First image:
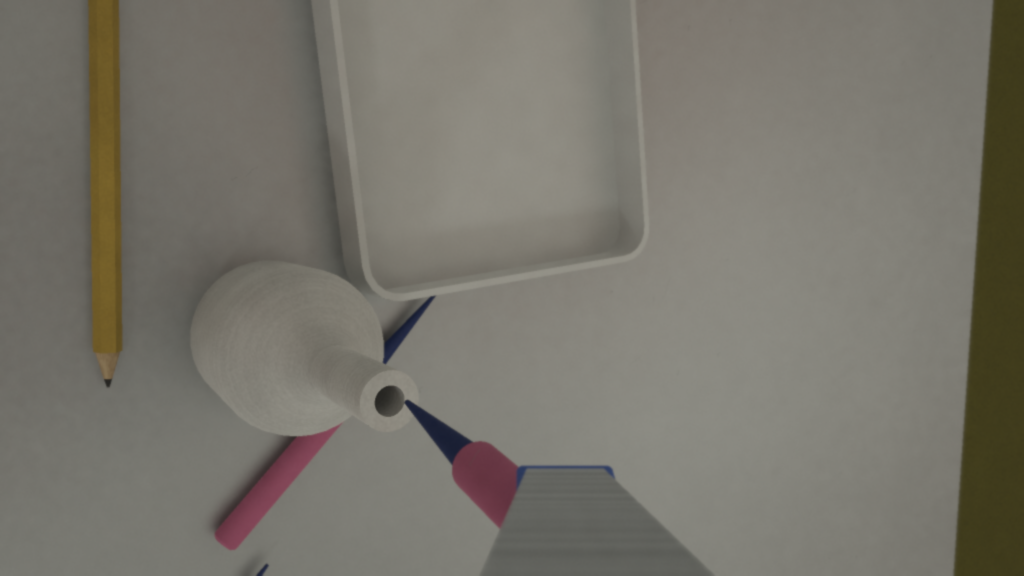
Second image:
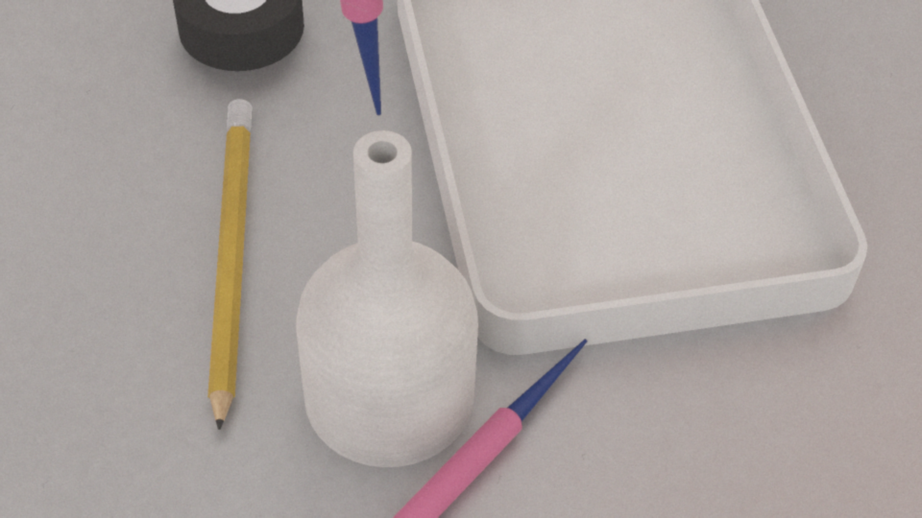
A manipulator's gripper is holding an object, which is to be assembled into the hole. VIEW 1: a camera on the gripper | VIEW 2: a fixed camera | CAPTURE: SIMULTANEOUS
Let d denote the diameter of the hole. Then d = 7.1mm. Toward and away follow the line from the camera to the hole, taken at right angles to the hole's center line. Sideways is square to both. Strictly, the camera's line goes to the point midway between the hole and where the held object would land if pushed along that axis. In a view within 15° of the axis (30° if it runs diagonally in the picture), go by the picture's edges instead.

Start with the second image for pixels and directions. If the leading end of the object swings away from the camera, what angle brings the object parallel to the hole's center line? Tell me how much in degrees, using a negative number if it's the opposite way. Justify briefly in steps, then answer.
If it were straight, the object would be seen about 43° from end-on
It's seen about 39° from end-on
Its back end leans 43 - 39 = 4° toward the camera, so its leading end points away from the camera
So: -4
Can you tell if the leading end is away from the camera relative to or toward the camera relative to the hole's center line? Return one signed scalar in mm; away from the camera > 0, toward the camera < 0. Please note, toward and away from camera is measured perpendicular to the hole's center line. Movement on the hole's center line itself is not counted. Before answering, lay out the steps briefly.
The second image: leading end at (378, 113), hole at (382, 152)
The first image: leading end at (407, 402), hole at (389, 401)
Let g be the gap along the axis, d the offset away from the second image's camera, and s the offset to the right in the second image
s ≈ -0.5 mm
In the second image it looks 8.9 mm out along the axis: 0.66 g + 0.75 d = 8.9
In the first image it looks 3.3 mm out along the axis: 0.43 g - 0.48 d + 0.77 s = 3.3
Solving: g = 11.0 mm, d = 2.2 mm
So: 2.2
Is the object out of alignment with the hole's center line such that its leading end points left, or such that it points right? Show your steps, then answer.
Leading end at (378, 113)
30 mm back along its center line: (365, 27)
If it were straight, that would be at (375, 18)
The difference has a component of 10.7 px left
At about 4.66 px/mm, that's 10.7 / 4.66 = 2.3 mm
Its back end leans asin(2.3 / 30) = 4° that way, so its leading end points right
So: right
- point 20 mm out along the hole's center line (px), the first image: (427, 422)
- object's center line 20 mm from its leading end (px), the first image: (441, 434)
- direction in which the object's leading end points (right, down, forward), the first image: [-0.44, -0.18, 0.88]
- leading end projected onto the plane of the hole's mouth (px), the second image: (379, 145)
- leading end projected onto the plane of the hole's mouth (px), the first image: (387, 391)
